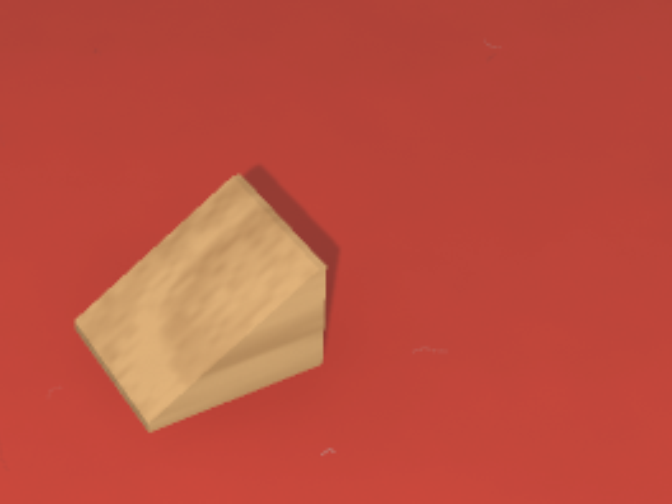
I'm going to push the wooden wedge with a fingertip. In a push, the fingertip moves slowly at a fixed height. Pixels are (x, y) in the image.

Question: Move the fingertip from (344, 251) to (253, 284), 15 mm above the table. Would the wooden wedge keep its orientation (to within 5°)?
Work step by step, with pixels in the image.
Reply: In the image, it goes mostly left.
The center of mass is at (219, 305). Projected to the push's height, it's at (219, 293).
The push's line passes through the center of mass.
Pushing left, through the center of mass, slides it with almost no turn.
Answer: Yes.
